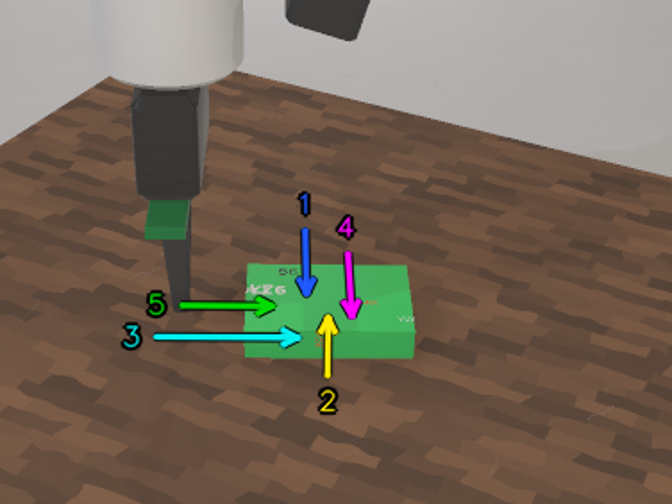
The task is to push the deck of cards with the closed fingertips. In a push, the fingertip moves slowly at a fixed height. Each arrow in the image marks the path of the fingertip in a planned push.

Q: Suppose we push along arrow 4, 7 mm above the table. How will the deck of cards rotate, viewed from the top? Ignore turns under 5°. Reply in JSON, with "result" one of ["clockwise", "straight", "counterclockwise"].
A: {"result": "clockwise"}
